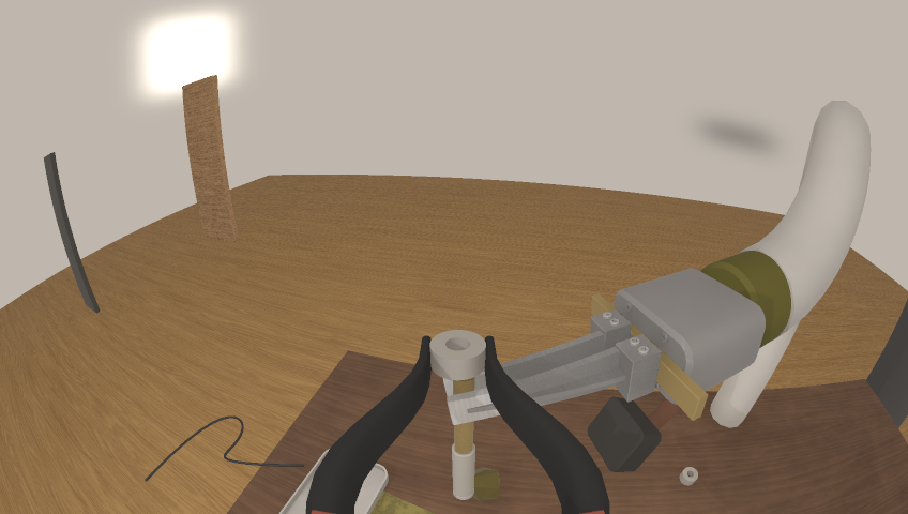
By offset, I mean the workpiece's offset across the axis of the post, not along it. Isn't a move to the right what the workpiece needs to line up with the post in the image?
Yes

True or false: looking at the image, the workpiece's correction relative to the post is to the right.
True
